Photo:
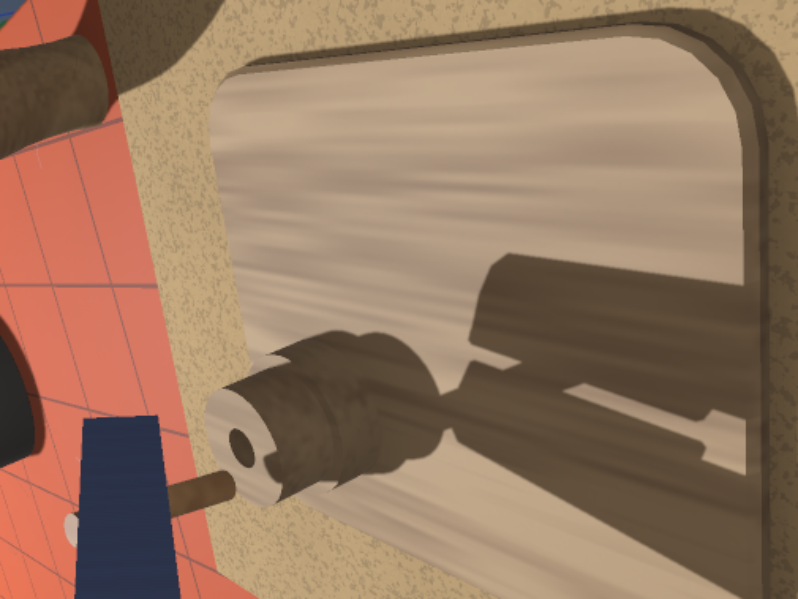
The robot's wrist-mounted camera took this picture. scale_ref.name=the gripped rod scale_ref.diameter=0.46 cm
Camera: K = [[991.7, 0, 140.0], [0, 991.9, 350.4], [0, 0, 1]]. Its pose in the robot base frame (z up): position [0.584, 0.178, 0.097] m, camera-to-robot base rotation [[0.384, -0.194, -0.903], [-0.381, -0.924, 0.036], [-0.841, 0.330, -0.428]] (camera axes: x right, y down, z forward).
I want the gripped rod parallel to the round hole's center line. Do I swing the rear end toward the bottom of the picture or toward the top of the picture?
down
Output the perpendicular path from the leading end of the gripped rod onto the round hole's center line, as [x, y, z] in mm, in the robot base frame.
[-1.2, 3.8, 0.0]
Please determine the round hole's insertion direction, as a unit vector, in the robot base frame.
[0.00, 0.00, -1.00]
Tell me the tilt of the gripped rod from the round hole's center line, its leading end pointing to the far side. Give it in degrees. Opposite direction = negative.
13
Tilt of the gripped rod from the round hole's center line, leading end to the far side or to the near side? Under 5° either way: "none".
far side
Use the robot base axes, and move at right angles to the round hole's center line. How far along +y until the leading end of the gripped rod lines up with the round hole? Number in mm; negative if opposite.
3.8
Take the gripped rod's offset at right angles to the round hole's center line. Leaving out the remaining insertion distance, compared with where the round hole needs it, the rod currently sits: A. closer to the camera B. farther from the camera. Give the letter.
A
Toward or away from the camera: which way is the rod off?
Toward the camera
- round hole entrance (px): x=241, y=448
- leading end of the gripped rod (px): x=225, y=485
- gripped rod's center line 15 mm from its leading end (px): x=146, y=509
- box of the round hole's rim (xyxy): [229, 428, 254, 468]
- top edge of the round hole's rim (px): x=232, y=429
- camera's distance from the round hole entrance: 15.2 cm
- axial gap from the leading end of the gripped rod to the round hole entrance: 5.6 mm
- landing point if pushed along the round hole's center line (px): x=255, y=470
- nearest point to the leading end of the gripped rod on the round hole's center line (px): x=212, y=462
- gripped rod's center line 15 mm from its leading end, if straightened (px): x=140, y=526
